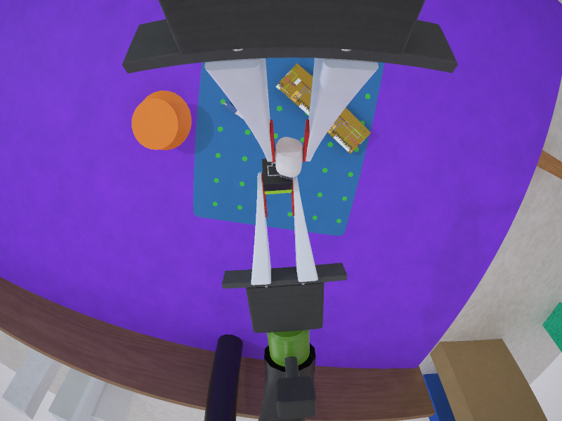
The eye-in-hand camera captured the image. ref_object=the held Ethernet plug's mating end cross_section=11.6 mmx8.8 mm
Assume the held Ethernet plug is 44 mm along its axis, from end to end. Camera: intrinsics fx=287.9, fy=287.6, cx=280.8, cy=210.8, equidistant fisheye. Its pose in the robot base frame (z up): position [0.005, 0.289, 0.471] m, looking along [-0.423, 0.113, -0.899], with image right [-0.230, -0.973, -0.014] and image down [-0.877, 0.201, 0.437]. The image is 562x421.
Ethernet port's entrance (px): (276, 170)
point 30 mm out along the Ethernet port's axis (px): (275, 152)
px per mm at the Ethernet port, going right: 1.3
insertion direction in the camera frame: [0.01, 0.26, 0.97]
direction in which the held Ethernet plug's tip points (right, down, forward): [0.01, 0.26, 0.97]
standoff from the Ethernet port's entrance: 0 mm
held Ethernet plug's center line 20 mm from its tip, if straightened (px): (288, 163)
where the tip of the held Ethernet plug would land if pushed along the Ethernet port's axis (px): (288, 175)
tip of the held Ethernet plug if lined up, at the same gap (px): (276, 170)
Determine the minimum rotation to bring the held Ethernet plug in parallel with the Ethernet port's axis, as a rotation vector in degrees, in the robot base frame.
[0, 0, 0]
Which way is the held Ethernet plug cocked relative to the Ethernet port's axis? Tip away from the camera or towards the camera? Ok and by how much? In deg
0.0°
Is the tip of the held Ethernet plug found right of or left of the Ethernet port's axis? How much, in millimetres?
right, 9 mm
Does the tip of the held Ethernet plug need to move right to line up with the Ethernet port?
no
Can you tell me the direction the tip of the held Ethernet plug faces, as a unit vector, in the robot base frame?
[-0.64, 0.15, -0.76]
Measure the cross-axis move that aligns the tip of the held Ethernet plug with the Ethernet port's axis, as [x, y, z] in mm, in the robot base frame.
[4.9, 7.8, -2.6]
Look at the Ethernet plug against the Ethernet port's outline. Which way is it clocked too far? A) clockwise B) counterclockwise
A
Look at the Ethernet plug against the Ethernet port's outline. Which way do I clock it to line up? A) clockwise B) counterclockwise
B
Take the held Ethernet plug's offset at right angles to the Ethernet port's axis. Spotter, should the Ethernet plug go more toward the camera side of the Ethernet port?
No
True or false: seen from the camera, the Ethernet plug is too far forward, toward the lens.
True
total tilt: 0.0°
